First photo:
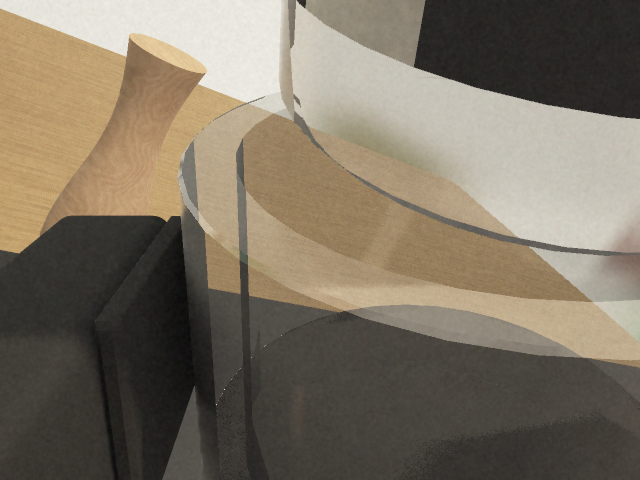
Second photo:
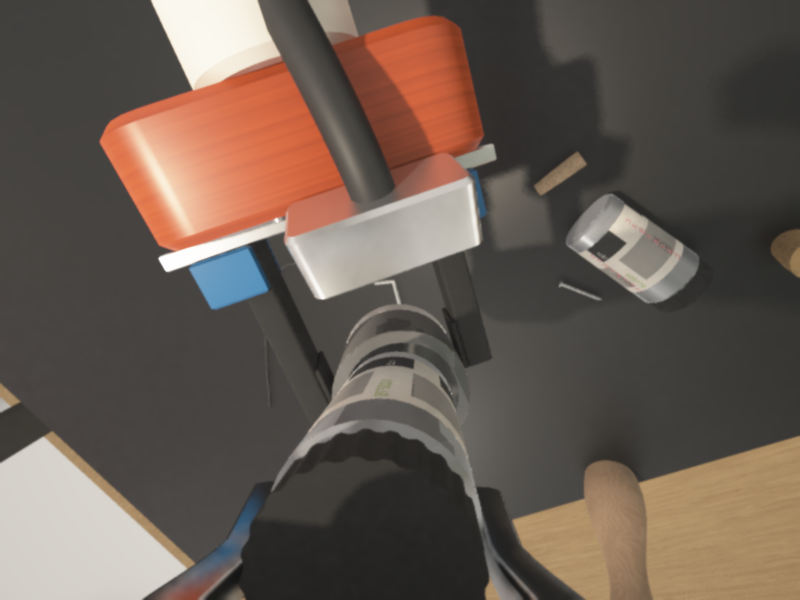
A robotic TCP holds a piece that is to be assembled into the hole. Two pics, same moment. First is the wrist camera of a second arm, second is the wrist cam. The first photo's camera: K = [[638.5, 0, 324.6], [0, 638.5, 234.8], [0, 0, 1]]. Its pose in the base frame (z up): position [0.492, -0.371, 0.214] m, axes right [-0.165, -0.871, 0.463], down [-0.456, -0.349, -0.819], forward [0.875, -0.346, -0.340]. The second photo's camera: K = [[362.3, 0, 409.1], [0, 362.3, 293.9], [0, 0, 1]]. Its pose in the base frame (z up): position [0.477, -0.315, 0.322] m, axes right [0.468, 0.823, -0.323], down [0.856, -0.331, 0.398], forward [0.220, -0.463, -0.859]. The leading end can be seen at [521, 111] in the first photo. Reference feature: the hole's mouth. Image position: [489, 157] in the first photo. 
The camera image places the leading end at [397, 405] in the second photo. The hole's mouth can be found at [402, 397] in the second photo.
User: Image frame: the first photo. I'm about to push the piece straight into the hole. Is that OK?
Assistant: No. Swing the piece's rear end 5.3° left and 8.8° away from the camera, pivoting on its leading end. Move the piece 2 mm left and 1 mm toward the camera. Then push it straight in.
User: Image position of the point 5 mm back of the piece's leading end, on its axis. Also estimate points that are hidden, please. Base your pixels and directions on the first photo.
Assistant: [535, 61]
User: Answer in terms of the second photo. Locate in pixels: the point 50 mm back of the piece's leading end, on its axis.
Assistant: [385, 466]
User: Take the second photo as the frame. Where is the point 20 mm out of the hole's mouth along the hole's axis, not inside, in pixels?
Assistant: [404, 422]
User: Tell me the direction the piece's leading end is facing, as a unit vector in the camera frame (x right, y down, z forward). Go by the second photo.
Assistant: [0.04, -0.04, 1.00]
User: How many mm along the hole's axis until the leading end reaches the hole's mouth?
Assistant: 5 mm
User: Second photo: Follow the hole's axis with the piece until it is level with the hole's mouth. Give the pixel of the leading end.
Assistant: [397, 400]
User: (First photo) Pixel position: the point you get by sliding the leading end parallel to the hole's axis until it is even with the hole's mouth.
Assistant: [512, 156]
